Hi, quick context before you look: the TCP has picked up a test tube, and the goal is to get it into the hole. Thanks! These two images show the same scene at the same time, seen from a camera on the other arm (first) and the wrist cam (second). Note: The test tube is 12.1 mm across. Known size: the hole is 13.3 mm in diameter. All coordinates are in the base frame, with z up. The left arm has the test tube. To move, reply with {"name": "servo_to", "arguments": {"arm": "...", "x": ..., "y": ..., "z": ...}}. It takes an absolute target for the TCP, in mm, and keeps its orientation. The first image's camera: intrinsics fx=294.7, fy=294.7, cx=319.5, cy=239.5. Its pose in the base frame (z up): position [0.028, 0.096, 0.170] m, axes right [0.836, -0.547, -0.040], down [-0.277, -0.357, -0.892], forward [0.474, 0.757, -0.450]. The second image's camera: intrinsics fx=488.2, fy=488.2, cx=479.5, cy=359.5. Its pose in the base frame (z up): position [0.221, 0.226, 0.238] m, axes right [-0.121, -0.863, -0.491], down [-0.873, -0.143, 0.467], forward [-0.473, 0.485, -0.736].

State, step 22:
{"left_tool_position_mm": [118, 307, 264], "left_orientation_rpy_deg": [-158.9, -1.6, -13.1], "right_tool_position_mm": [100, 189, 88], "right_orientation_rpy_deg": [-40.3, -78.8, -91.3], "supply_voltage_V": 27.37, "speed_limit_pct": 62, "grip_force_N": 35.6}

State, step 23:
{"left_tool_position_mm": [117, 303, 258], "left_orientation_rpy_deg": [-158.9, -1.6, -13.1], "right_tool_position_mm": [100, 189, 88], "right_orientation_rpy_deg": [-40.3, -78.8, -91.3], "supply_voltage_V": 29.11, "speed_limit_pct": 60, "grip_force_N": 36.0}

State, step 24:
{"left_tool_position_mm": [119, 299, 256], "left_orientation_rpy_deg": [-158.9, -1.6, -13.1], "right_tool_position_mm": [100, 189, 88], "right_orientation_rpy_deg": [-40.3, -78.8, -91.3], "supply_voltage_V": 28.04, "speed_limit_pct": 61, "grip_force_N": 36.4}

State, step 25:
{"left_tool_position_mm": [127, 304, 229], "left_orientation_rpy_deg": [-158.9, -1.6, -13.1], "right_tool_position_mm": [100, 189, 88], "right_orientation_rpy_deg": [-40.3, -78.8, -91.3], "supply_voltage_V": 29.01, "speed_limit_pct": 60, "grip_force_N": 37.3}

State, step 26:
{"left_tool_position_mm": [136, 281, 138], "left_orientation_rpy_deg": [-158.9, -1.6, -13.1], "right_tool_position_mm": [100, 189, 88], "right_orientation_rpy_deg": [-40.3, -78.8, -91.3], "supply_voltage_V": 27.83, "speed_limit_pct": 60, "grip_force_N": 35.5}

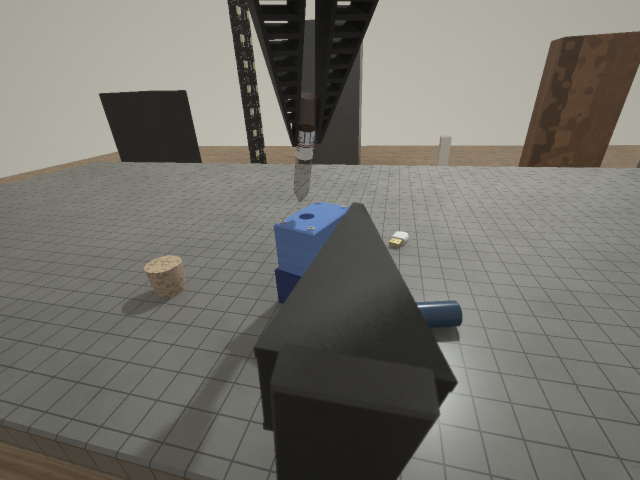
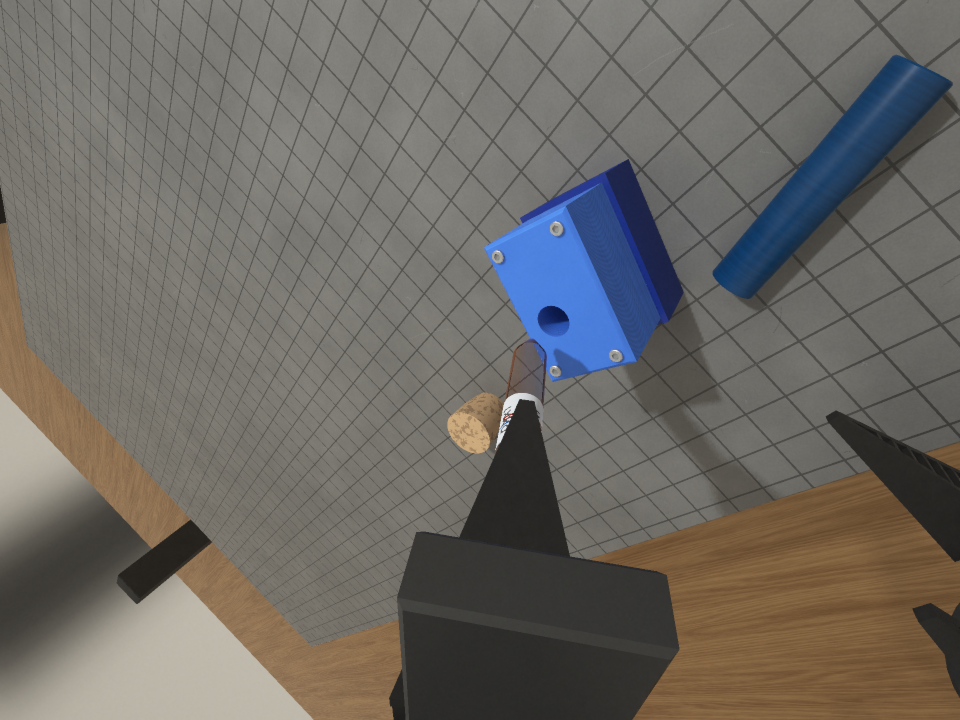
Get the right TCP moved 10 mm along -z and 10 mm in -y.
{"name": "servo_to", "arguments": {"arm": "right", "x": 100, "y": 179, "z": 78}}

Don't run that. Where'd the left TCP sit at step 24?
[119, 299, 256]
